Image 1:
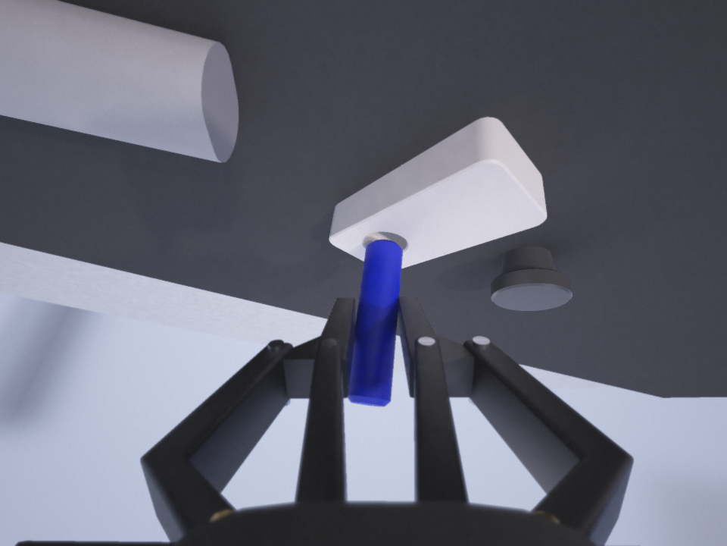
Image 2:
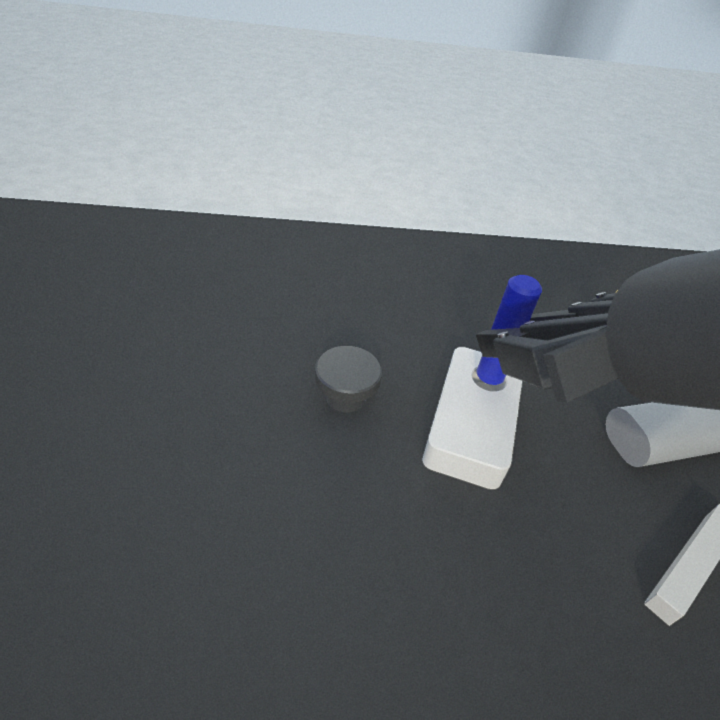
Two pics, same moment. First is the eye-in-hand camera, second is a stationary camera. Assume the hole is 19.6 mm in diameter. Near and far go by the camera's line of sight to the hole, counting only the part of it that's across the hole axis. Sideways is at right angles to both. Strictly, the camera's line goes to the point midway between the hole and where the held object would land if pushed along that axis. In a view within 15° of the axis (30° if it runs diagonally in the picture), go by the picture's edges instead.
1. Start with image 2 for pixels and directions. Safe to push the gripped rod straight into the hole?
Yes. It's lined up and straight, so guide it straight in.
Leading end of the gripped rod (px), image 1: (384, 246)
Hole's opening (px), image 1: (385, 244)
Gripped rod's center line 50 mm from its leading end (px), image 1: (372, 360)
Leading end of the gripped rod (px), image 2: (489, 376)
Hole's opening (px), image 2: (489, 378)
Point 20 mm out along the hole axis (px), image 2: (499, 352)
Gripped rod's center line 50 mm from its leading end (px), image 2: (516, 308)
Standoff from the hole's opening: 1.0 mm
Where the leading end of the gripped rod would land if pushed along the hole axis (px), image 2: (489, 378)
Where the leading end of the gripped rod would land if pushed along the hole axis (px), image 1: (384, 244)
